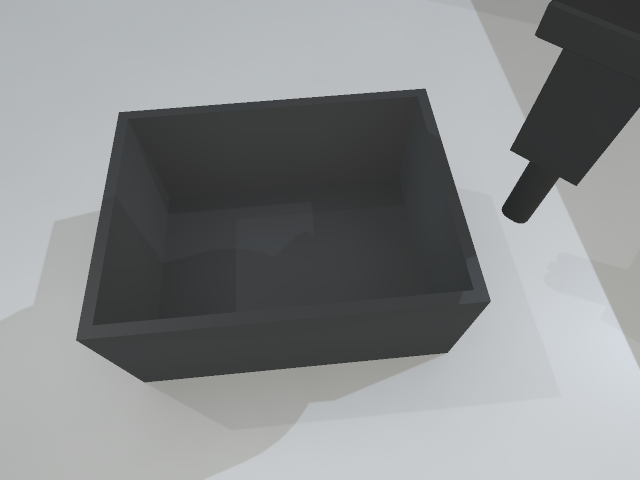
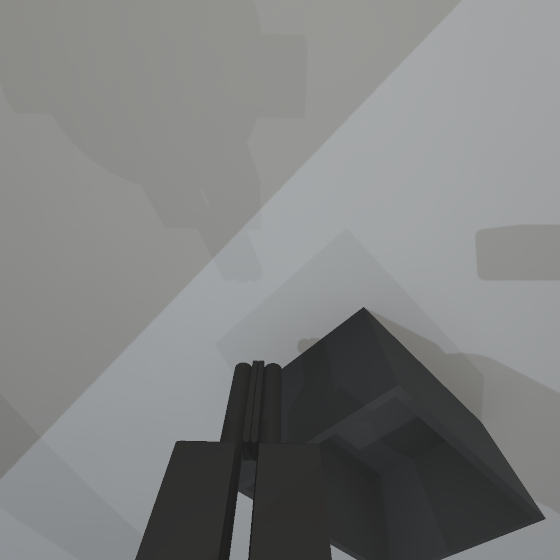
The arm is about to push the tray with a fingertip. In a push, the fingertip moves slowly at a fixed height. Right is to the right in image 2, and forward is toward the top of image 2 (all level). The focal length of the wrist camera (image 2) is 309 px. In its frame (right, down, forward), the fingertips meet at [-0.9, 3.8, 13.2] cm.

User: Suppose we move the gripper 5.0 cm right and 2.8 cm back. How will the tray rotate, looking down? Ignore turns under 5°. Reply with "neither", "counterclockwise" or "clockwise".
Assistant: clockwise

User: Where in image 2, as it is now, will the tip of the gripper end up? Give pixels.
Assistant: [366, 416]
